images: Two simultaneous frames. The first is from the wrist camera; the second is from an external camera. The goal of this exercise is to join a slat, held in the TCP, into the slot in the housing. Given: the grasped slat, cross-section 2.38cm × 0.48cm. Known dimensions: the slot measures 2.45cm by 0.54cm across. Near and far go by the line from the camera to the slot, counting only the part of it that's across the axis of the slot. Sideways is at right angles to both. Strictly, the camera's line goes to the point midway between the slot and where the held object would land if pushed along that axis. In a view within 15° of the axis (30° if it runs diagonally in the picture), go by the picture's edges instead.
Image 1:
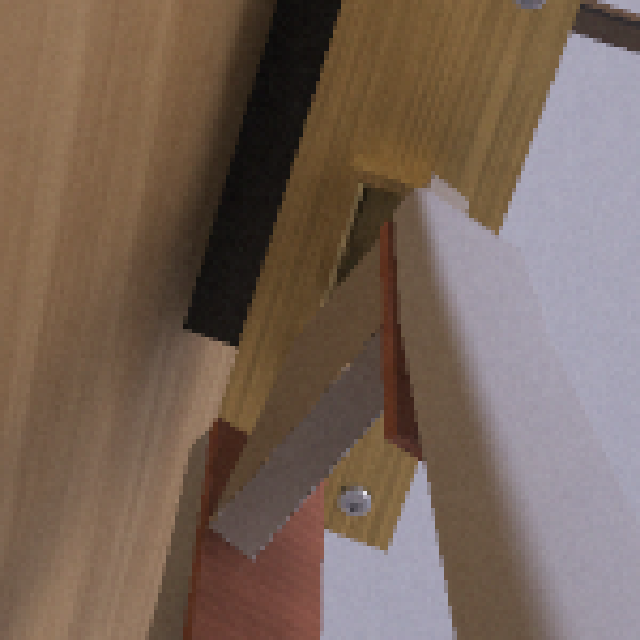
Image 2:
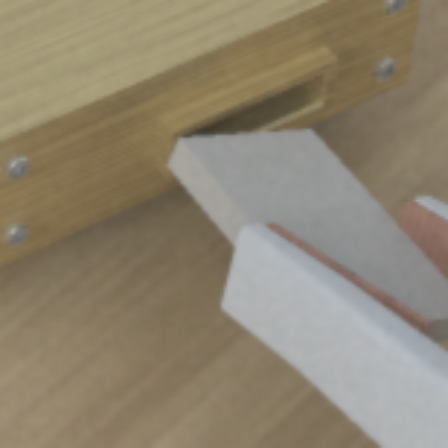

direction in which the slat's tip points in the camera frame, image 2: [-0.47, -0.68, 0.56]
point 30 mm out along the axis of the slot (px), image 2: (384, 250)
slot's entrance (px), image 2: (254, 120)
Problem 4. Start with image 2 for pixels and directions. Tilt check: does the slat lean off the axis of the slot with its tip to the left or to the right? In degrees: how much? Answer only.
right, 3°
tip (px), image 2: (239, 146)
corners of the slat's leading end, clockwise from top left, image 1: (434, 172), (470, 201), (331, 362), (296, 335)
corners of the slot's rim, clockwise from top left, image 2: (184, 138), (326, 74), (322, 103), (182, 166)
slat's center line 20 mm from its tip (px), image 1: (352, 346)
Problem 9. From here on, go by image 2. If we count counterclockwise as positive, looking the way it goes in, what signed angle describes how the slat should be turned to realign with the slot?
21°
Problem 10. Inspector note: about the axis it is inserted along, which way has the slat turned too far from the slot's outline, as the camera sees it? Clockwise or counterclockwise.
clockwise
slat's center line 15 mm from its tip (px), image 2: (298, 213)
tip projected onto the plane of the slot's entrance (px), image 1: (388, 251)
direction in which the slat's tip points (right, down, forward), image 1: [0.15, -0.23, 0.96]
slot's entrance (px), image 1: (355, 294)
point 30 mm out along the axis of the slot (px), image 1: (300, 433)
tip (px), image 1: (381, 269)
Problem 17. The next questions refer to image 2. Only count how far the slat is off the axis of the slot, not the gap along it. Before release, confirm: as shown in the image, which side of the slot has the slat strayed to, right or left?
Left
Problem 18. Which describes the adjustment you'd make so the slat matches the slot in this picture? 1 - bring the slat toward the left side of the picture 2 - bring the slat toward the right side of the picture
2
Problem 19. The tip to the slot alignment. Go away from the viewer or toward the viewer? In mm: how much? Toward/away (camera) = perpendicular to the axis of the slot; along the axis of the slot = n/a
away, 5 mm
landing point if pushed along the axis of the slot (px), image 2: (220, 126)
